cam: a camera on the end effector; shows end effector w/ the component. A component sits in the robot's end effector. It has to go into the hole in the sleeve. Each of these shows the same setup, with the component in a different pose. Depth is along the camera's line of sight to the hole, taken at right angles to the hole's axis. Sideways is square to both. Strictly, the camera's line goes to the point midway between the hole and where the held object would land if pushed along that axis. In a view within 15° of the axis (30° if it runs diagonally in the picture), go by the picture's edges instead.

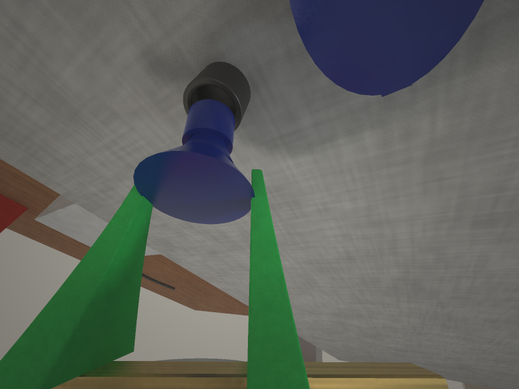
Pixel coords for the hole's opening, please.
(212, 110)

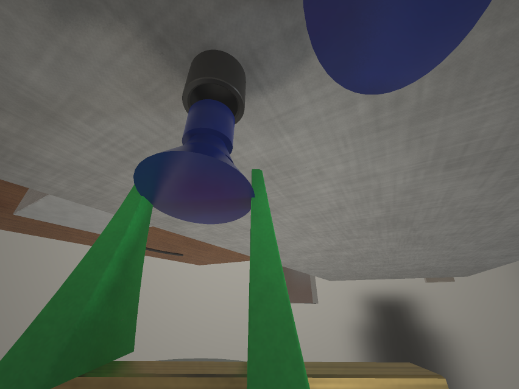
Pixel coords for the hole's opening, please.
(214, 106)

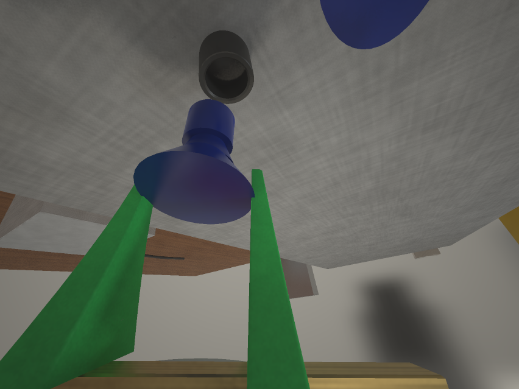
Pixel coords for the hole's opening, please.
(227, 81)

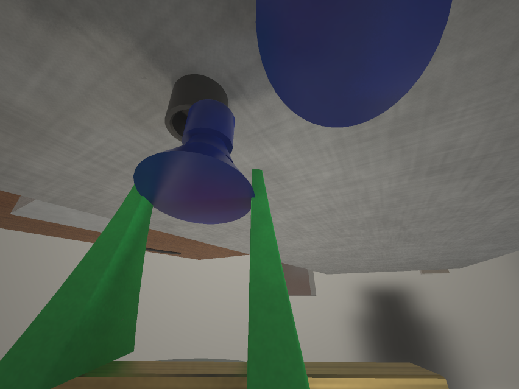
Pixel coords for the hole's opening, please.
(196, 129)

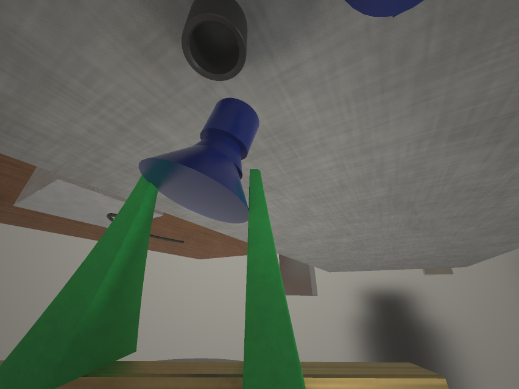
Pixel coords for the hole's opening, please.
(214, 52)

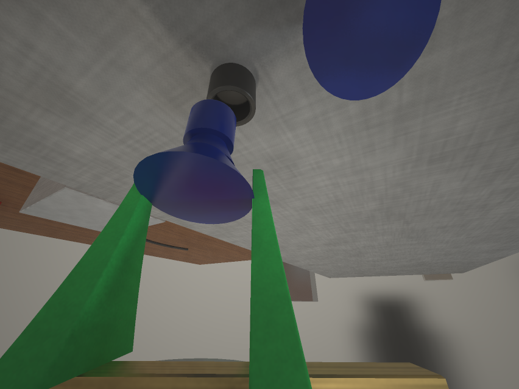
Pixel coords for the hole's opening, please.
(230, 108)

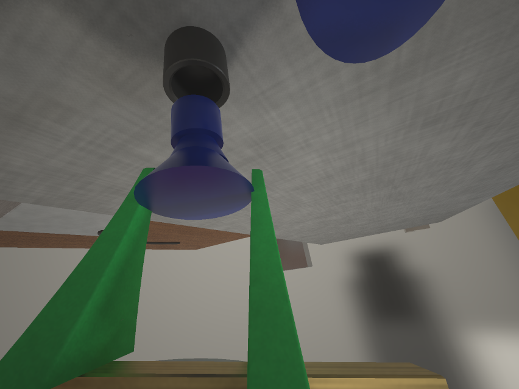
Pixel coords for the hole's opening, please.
(198, 90)

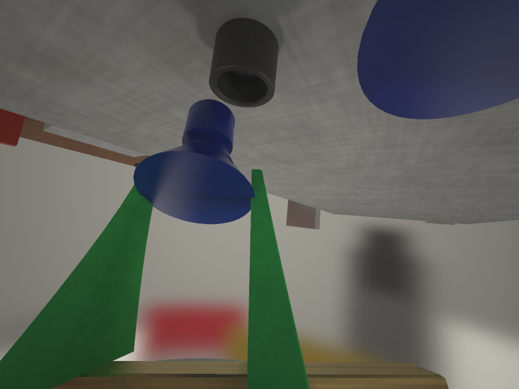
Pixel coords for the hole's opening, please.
(241, 90)
